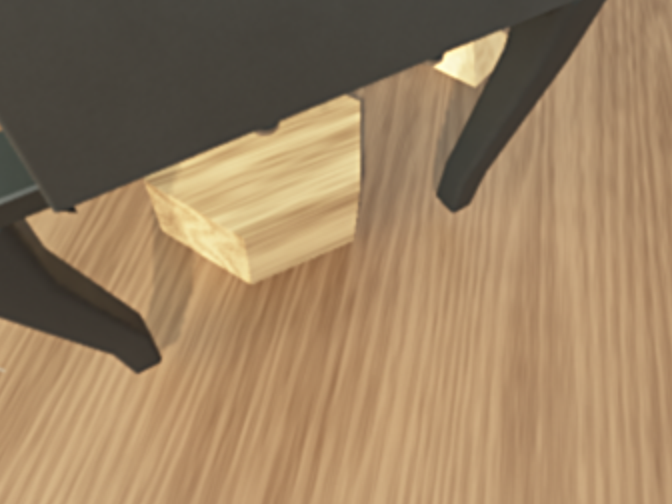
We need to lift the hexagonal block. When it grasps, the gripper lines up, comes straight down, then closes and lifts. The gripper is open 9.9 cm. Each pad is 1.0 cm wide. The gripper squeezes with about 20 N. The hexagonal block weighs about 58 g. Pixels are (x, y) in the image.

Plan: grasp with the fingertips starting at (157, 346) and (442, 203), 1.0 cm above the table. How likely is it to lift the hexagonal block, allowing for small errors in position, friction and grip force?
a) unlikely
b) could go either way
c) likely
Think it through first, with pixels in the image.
Way in: clear.
Between the pads: nothing. They close 0.3 cm to the side of it.
Answer: a
